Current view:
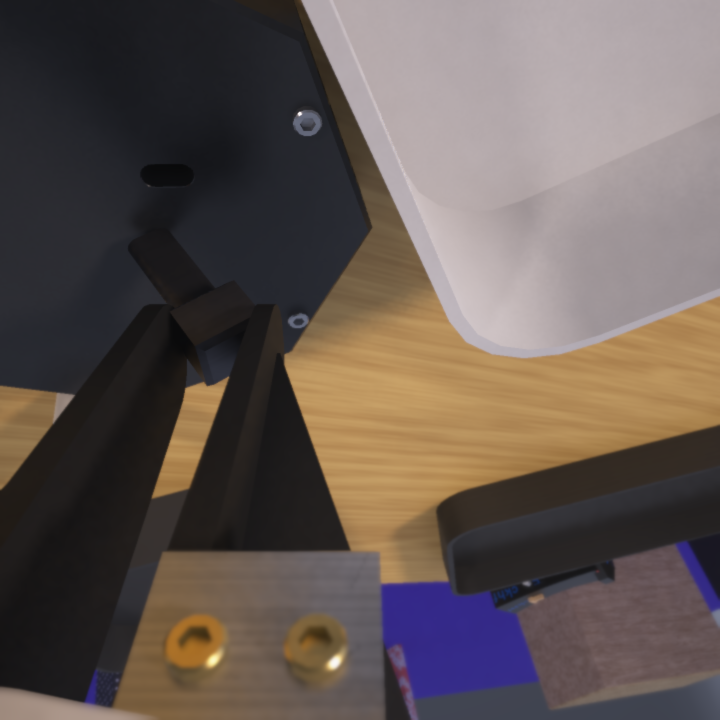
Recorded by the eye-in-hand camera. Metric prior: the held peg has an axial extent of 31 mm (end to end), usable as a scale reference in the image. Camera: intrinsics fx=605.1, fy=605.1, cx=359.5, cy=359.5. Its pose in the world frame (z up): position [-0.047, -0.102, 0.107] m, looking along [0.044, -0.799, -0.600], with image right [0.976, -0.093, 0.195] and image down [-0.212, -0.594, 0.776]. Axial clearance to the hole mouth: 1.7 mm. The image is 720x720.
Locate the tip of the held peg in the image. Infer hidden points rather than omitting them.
x=147, y=239
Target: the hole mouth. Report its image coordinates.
x=167, y=176
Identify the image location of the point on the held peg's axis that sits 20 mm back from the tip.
x=202, y=310
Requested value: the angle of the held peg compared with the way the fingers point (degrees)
43
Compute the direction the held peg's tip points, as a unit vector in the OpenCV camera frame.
[-0.60, -0.67, 0.42]
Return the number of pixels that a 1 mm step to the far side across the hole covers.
5.0
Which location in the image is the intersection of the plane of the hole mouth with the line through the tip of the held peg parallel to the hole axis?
x=148, y=233
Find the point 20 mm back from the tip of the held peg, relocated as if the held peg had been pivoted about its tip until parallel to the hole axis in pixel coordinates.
x=146, y=320
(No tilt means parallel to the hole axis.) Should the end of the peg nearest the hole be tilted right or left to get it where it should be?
right
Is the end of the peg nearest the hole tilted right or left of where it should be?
left
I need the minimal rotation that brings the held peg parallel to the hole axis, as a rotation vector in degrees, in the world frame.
[-7, -25, 0]
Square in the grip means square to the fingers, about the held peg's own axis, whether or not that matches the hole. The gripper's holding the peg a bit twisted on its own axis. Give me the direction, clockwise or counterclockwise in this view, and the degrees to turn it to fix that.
Counterclockwise, 3°
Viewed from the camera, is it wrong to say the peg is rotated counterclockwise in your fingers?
Yes
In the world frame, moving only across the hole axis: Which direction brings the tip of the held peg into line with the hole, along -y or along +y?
+y
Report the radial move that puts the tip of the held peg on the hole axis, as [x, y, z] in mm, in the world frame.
[7.5, 10.9, 0.0]
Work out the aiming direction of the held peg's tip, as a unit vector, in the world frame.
[-0.43, 0.12, -0.90]
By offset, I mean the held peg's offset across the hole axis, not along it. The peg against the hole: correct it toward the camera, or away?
toward the camera
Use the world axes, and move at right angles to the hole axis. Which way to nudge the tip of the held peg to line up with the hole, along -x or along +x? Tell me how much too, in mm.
7.5 mm +x
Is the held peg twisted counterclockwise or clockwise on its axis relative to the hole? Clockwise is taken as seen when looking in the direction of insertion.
counterclockwise
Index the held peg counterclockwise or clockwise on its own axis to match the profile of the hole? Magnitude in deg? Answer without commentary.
5° clockwise
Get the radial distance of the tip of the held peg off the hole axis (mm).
13.2
